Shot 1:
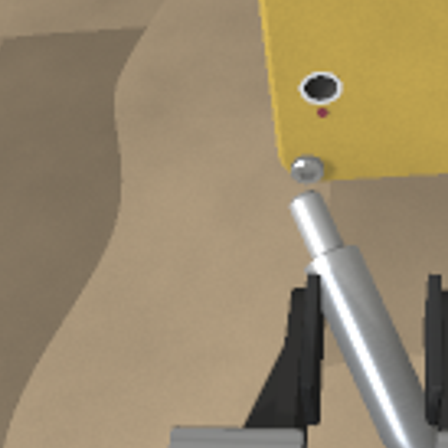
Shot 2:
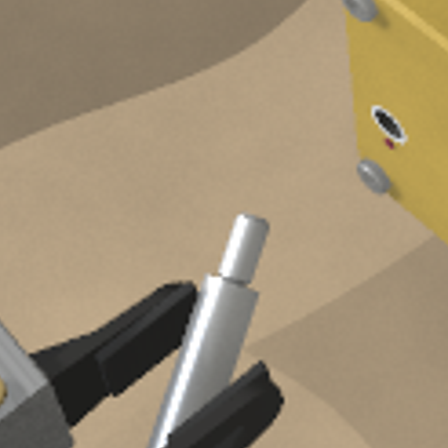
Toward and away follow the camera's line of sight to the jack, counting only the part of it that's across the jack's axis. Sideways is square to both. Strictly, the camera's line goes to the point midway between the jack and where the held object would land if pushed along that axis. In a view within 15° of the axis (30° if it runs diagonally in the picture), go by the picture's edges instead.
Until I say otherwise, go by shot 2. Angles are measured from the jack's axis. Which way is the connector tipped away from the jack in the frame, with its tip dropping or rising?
rising
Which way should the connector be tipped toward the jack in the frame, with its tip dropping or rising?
dropping
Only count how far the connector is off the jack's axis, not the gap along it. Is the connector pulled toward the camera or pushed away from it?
pushed
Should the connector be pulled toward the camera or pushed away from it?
pulled
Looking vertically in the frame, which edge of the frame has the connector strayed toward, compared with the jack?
The top edge
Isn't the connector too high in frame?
Yes
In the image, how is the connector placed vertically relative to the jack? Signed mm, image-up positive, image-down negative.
+4 mm
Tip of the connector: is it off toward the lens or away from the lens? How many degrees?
Toward the lens, 17°
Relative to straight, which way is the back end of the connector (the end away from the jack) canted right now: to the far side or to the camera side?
Far side
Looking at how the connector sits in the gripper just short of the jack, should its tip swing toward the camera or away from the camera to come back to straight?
Its tip should swing 17° away from the camera.
